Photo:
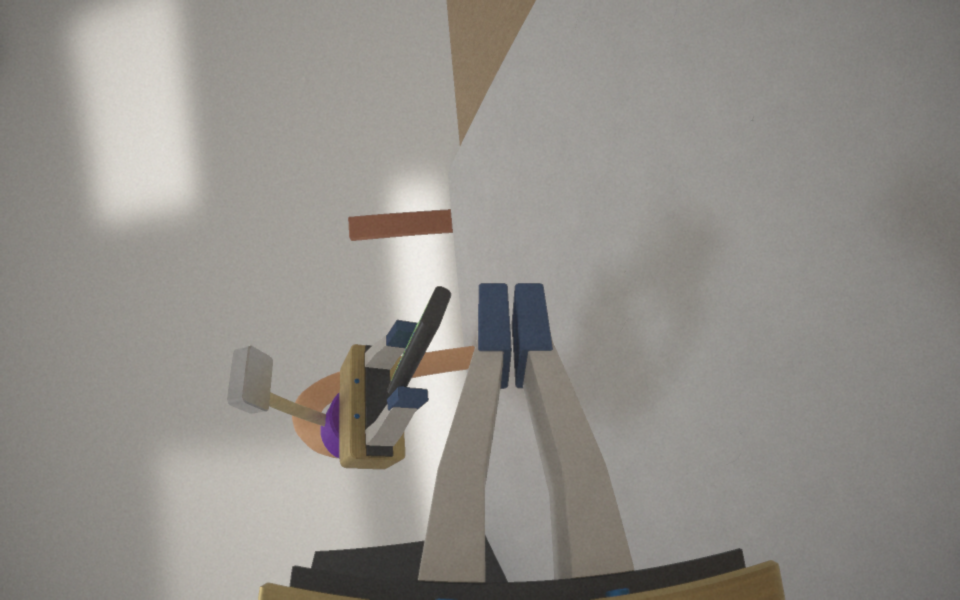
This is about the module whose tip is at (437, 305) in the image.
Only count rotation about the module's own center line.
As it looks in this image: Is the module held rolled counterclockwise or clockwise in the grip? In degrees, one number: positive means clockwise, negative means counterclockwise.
24.5

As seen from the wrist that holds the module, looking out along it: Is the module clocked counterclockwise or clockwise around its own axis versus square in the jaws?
counterclockwise

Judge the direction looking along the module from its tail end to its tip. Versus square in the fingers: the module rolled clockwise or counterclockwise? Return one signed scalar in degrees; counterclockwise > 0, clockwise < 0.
24.5

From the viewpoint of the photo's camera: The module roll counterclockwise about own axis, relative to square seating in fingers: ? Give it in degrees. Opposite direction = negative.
-24.5
